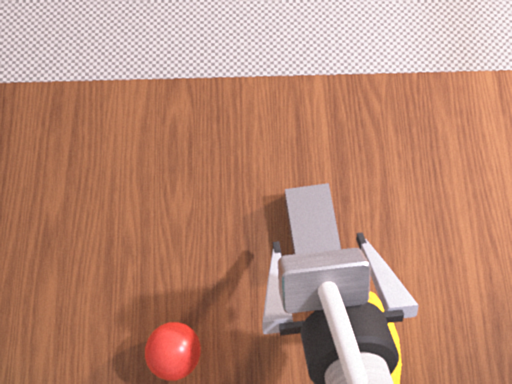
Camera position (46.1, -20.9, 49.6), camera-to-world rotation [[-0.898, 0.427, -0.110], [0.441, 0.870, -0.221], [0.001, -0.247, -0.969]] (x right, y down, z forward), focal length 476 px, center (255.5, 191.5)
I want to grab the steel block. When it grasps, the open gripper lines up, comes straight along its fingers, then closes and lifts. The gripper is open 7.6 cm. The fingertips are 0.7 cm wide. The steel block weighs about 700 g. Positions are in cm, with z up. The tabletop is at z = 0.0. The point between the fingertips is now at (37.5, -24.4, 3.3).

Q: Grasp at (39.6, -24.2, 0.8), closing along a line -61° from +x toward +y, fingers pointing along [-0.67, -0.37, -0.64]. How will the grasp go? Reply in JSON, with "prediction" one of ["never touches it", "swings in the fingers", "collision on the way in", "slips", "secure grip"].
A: {"prediction": "slips"}
